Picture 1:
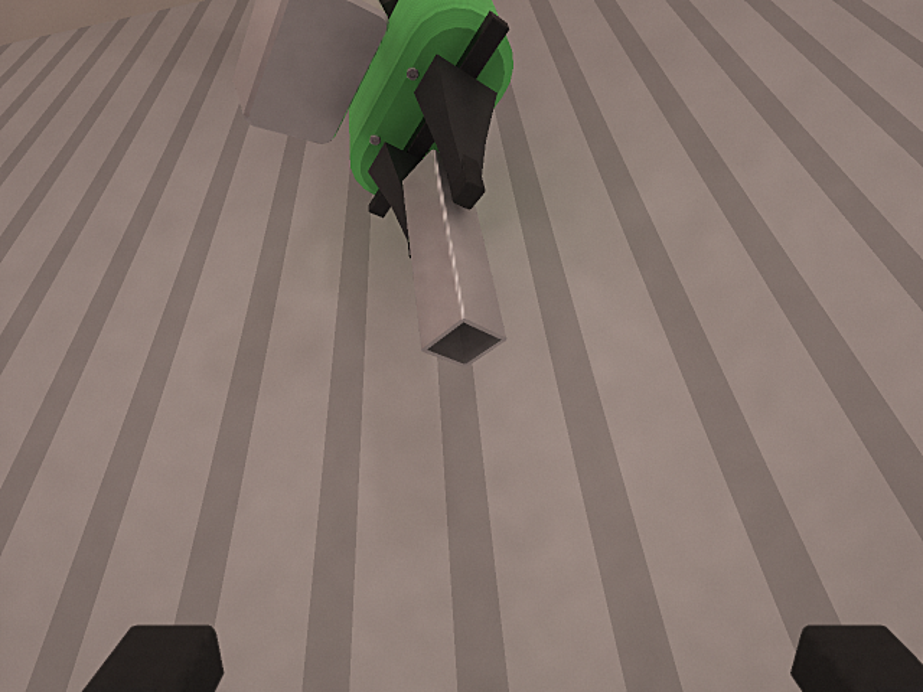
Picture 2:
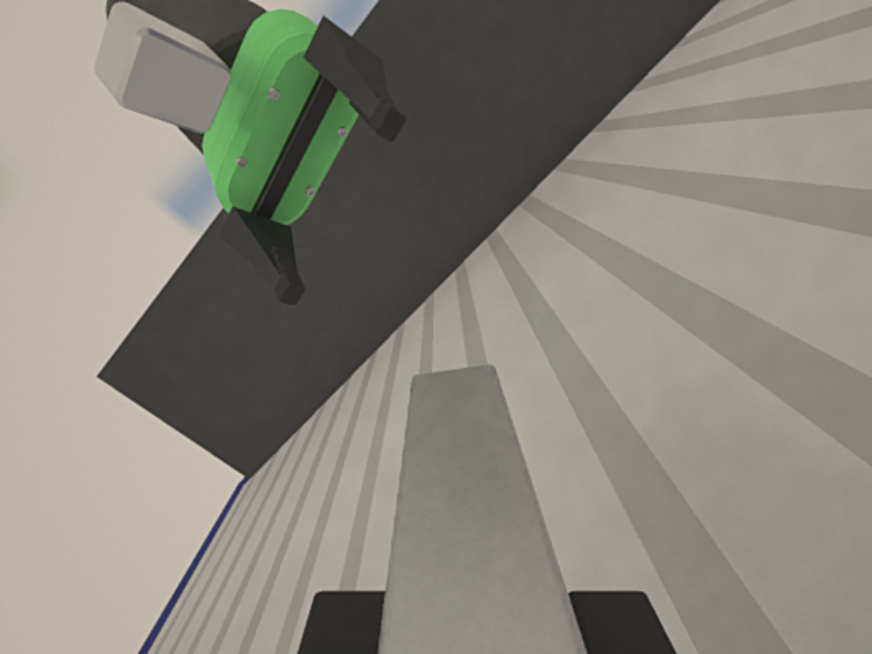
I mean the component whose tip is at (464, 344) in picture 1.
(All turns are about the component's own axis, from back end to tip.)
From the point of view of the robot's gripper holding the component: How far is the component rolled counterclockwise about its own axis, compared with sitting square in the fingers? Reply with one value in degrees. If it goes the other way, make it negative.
+9

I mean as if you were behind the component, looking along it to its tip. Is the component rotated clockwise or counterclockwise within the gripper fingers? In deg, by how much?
counterclockwise, 9°
